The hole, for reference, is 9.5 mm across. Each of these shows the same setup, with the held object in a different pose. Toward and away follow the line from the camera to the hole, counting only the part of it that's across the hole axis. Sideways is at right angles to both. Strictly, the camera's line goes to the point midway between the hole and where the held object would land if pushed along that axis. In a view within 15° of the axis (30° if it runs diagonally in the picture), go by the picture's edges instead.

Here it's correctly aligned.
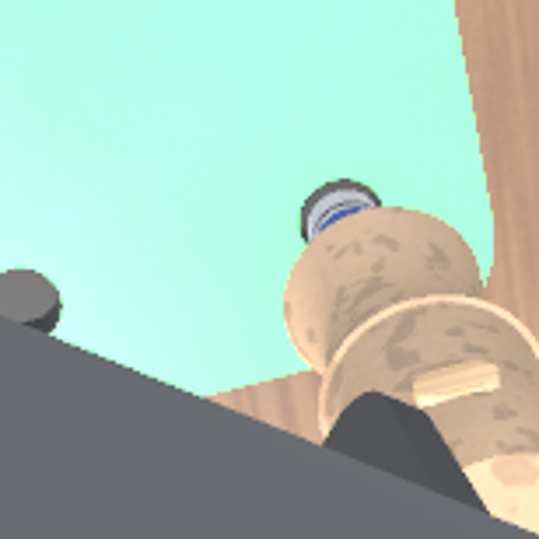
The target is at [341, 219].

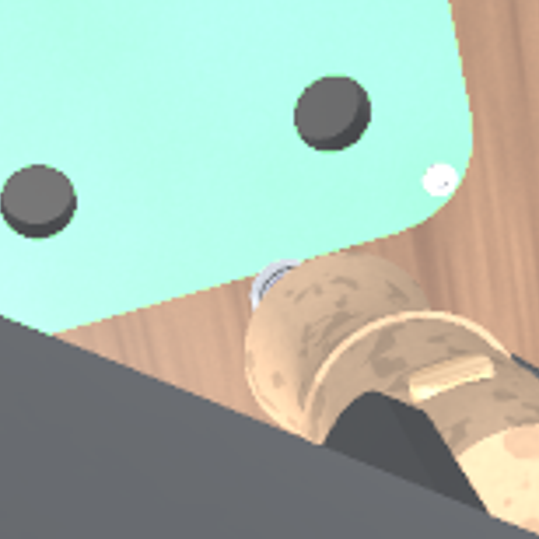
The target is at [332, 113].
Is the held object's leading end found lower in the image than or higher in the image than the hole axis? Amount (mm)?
lower, 16 mm
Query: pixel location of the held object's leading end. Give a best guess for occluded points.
[285, 292]
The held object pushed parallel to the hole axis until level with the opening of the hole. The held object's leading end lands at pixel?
[254, 239]
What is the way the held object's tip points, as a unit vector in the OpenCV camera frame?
[-0.10, -0.29, 0.95]
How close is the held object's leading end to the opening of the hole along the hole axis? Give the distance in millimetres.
21 mm

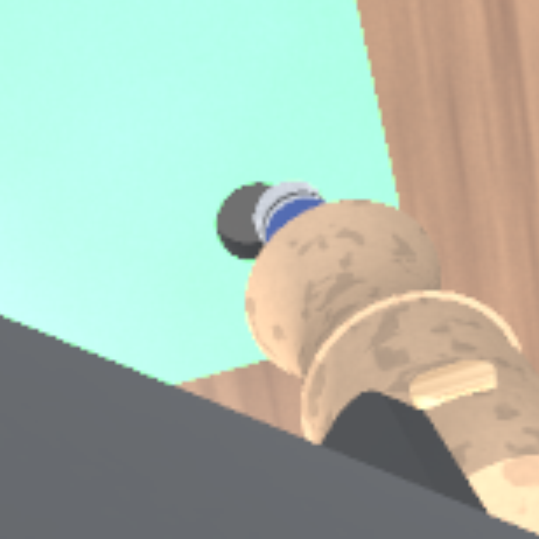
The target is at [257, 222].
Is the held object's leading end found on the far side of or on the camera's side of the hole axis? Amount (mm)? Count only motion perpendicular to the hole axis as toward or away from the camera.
camera's side, 2 mm
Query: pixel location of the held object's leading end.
[289, 213]
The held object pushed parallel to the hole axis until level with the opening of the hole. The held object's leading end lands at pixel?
[279, 194]
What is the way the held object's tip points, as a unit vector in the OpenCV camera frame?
[-0.10, -0.44, 0.89]
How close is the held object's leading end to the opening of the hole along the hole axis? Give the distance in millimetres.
7 mm

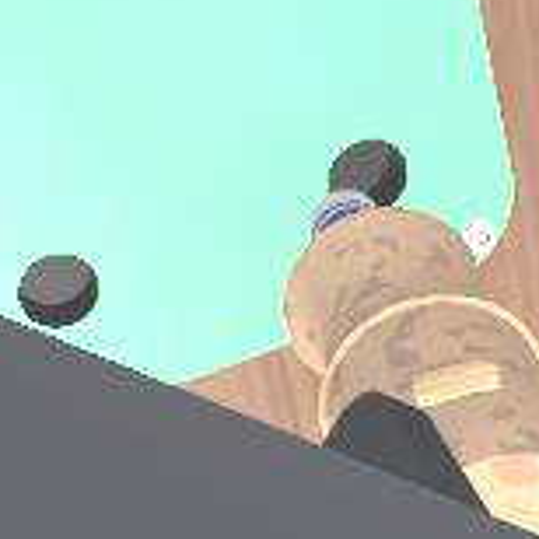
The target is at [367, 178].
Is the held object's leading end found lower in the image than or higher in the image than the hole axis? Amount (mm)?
lower, 3 mm
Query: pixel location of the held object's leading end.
[343, 223]
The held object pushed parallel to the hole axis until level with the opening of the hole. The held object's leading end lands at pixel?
[327, 203]
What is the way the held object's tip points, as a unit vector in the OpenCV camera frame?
[0.00, -0.42, 0.91]
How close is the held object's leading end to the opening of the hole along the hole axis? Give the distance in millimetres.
6 mm

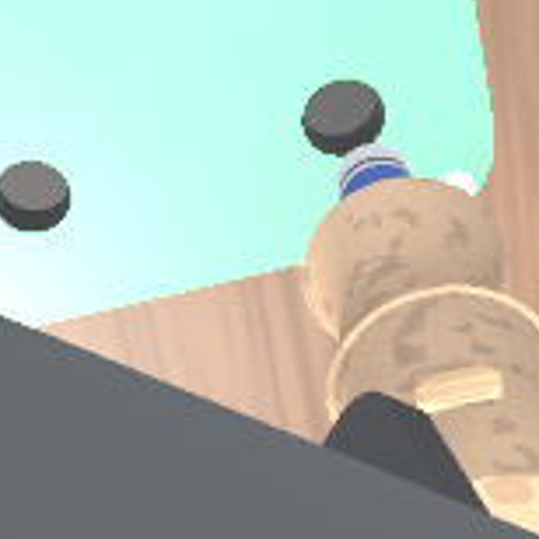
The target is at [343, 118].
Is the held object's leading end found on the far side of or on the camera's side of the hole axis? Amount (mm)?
far side, 3 mm
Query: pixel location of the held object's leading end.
[371, 176]
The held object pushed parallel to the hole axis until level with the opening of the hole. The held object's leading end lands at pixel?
[358, 137]
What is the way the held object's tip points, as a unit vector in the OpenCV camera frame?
[0.05, -0.51, 0.86]
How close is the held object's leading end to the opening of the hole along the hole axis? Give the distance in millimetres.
11 mm
